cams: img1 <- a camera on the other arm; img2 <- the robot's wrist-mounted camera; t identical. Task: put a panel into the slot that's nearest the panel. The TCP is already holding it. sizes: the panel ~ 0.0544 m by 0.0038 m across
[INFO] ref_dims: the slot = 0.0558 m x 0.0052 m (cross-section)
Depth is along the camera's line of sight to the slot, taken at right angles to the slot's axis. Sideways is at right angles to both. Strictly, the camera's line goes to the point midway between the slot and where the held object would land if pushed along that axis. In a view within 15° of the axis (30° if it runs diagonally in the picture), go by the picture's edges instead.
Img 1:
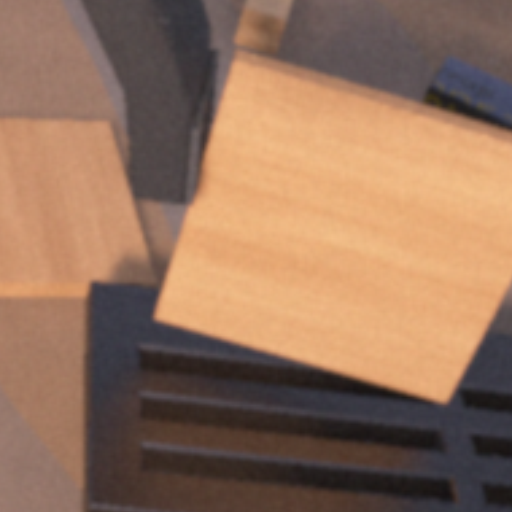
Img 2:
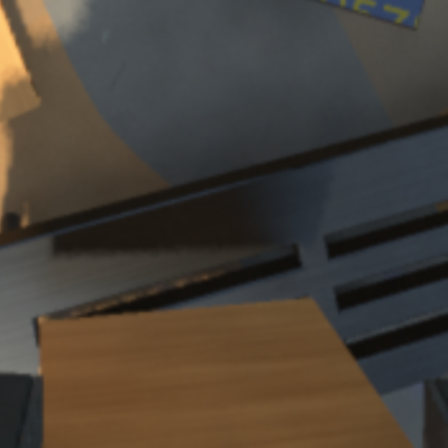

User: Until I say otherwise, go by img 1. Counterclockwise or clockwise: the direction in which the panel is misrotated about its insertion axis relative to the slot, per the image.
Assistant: clockwise

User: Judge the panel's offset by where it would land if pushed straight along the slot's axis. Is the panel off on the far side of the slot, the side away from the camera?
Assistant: No

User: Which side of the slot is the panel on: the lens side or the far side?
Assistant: the lens side

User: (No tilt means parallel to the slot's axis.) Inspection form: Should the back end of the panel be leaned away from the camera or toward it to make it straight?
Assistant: The back end should be leaned 2° toward the camera.

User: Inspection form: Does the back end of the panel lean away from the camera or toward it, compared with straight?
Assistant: The back end leans 2° away from the camera.

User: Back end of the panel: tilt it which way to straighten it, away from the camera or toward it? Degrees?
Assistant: Toward the camera, 2°
